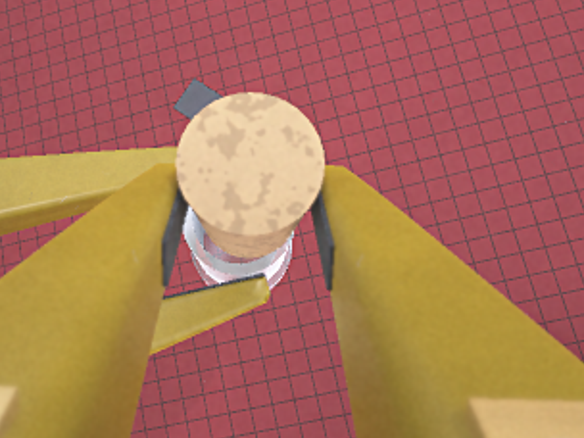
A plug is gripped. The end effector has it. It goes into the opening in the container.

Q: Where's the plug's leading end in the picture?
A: x=249, y=209
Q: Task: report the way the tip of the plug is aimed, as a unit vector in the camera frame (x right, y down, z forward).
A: [0.01, 0.26, 0.96]
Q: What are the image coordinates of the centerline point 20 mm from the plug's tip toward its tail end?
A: x=249, y=191
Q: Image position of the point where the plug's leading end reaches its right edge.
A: x=297, y=209
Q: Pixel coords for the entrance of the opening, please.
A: x=238, y=217
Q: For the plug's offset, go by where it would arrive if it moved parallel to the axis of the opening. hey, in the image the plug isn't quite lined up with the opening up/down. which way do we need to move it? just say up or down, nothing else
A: up
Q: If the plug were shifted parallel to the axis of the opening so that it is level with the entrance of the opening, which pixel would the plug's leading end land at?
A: x=249, y=224
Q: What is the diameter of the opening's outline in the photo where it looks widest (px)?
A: 92
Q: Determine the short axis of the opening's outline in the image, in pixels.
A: 90
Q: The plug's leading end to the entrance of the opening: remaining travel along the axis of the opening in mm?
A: Hard to tell when looking along the axis: about 14 to 33 mm. A look from the side would settle it.
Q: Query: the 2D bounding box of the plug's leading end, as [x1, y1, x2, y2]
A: [201, 163, 297, 258]
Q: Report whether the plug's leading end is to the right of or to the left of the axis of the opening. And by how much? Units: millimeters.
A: 3.1 mm right
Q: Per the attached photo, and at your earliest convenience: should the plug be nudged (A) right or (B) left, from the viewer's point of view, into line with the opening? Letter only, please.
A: B
